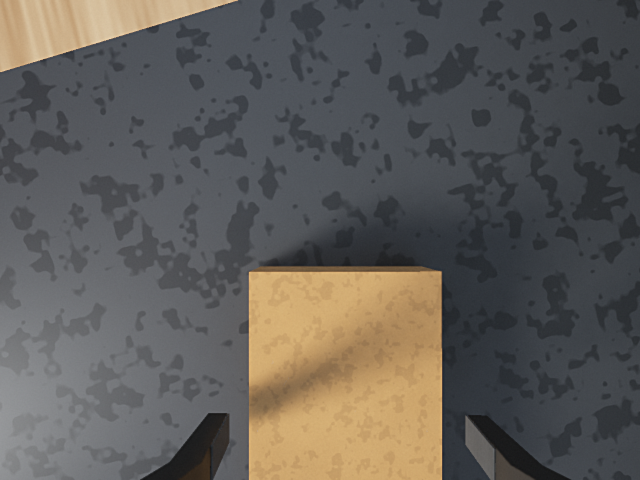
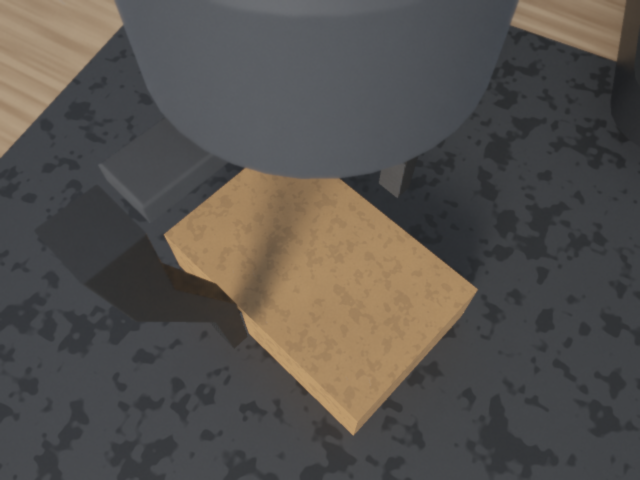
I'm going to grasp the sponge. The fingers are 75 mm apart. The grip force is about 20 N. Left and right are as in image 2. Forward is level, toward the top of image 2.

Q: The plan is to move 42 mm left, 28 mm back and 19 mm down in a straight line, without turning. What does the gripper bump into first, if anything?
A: The sponge
